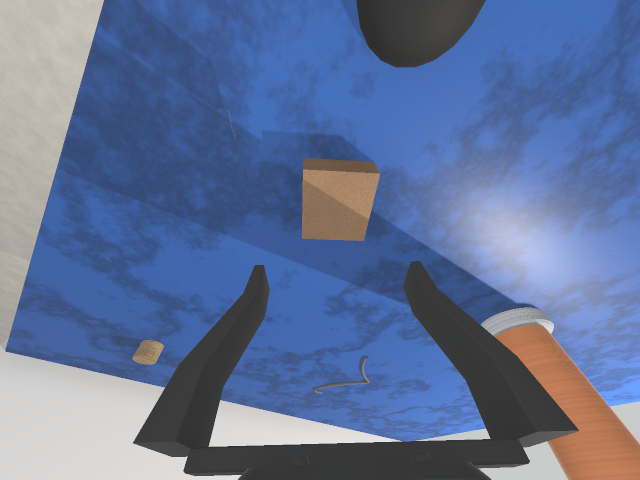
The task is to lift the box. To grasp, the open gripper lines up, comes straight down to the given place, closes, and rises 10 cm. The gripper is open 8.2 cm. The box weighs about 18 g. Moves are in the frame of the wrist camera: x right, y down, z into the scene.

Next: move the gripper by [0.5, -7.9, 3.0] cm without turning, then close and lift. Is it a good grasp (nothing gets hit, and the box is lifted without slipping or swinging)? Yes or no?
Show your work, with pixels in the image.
Open fingertips: [284, 161] and [398, 158]
Their height above the table: 1.3 cm
Way in: clear.
The fingers overlap it by 0.9 cm from their tips.
Width at the pads: 5.4 cm
Once gripped, the pads press on it head-on.
Weight: about 18 g
Center of mass: [336, 202], 3.0 cm horizontally from the middle of where it's gripped
The pads can hold that.
Answer: Yes
